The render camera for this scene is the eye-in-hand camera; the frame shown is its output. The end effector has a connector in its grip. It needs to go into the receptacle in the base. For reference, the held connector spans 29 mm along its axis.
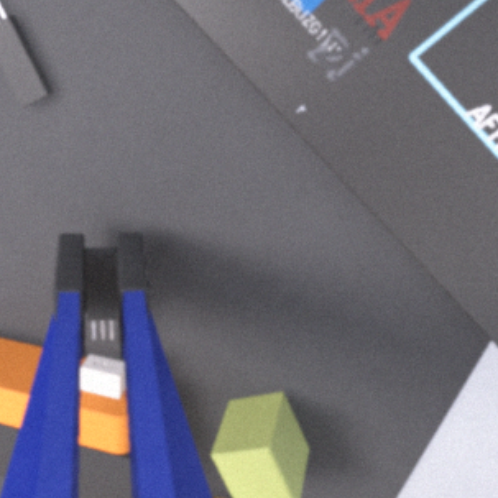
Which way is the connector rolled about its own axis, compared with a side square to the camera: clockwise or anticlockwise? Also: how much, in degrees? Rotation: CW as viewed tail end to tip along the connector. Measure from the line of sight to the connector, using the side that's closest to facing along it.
Unclear from this view: somewhere between 8.0° clockwise and 23.0° anticlockwise. I'd look again from closer, or from another side.
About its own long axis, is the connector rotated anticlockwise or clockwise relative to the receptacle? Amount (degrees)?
Unclear from this view: probably between 13.0° anticlockwise and 44.0° anticlockwise. A closer look or another angle would help.
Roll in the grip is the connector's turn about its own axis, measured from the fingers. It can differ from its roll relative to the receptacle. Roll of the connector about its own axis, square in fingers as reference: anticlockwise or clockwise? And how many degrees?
Hard to tell from this view: somewhere between 8.0° clockwise and 24.0° anticlockwise. A closer look or another angle would help.
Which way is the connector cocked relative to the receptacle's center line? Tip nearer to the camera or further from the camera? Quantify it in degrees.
nearer, 0.7°
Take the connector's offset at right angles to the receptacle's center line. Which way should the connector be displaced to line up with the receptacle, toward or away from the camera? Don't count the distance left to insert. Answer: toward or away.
toward
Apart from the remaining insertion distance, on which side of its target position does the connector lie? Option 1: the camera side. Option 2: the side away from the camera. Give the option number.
2
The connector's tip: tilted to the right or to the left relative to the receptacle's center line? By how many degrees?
right, 0.4°
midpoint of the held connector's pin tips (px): [103, 338]
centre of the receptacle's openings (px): [104, 365]
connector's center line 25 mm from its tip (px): [100, 262]
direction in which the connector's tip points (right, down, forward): [0.02, 0.87, 0.49]
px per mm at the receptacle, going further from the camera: 2.1
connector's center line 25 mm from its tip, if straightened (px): [101, 262]
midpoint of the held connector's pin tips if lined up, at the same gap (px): [103, 342]
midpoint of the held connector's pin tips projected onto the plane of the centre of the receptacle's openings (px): [103, 361]
